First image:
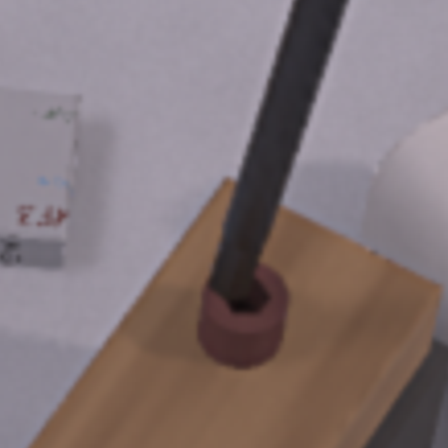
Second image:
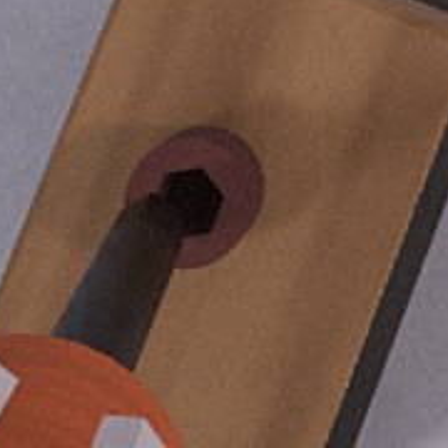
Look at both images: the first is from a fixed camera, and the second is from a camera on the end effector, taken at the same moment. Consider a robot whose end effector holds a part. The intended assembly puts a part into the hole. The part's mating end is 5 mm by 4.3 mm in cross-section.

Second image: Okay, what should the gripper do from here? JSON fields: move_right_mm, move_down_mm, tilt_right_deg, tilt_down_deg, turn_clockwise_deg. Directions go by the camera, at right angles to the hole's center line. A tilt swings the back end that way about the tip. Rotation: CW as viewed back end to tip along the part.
{"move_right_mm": 1.9, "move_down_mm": -1.1, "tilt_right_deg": -6, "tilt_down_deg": -2, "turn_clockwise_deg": 21}
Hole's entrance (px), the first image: (245, 296)
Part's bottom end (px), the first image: (229, 283)
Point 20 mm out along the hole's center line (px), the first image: (262, 182)
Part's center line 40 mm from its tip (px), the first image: (302, 56)
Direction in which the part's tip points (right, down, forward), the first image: [-0.10, 0.43, 0.90]
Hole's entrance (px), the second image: (187, 203)
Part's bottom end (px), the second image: (151, 227)
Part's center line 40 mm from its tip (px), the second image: (78, 382)
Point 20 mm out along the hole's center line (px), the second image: (131, 255)
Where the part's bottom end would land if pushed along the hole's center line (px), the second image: (161, 219)
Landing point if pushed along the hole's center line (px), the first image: (226, 301)
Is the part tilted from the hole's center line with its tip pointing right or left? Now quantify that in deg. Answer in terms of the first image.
Left, 5°
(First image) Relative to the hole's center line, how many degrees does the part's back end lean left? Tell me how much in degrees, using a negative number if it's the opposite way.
-5
